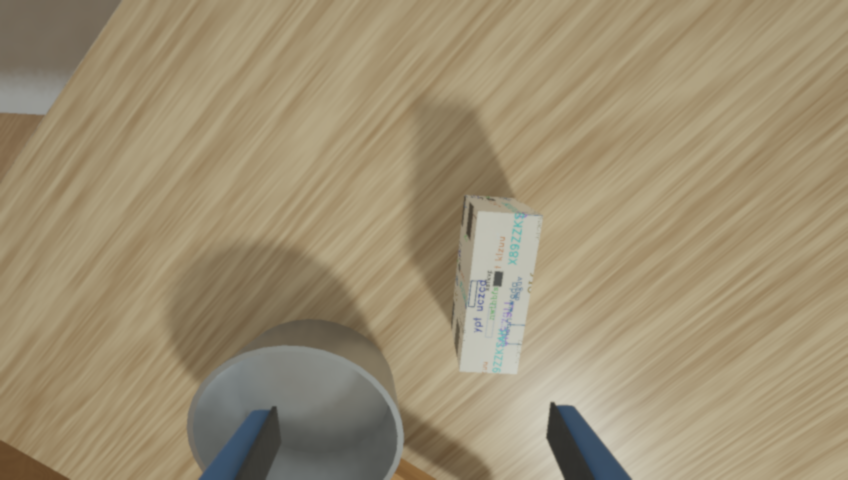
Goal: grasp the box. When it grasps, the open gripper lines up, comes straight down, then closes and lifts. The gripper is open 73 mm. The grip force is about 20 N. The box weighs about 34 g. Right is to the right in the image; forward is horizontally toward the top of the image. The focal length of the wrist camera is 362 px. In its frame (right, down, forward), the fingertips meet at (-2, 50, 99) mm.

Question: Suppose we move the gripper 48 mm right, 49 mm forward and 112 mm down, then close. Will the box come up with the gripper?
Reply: No.

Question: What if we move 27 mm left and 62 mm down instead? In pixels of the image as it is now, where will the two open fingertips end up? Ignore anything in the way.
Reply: (268, 315) and (437, 313)

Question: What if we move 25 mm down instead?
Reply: (305, 367) and (521, 364)
